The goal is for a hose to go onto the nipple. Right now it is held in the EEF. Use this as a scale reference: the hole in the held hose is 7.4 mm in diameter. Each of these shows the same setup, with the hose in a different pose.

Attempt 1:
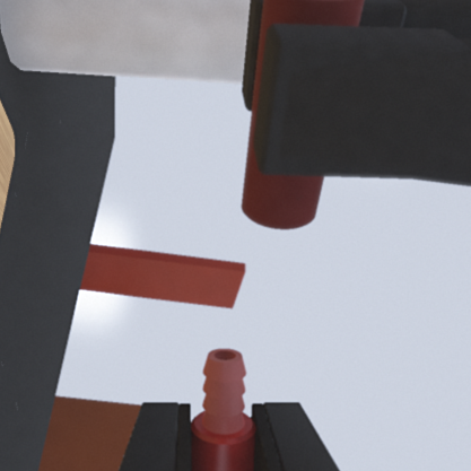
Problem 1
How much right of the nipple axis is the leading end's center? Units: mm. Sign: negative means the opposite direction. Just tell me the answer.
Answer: 7.0
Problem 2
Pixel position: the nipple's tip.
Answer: (224, 355)

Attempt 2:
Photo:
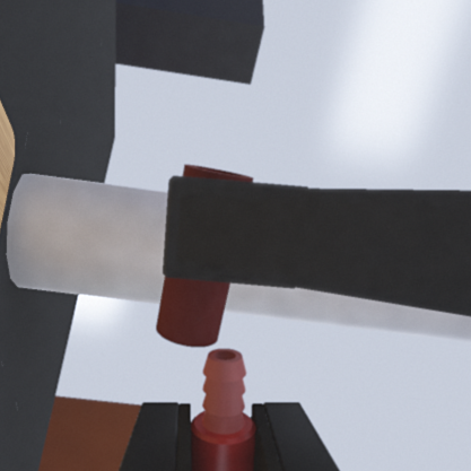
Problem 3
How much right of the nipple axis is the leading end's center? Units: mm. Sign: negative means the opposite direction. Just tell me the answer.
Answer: -6.2
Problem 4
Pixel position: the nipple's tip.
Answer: (224, 355)
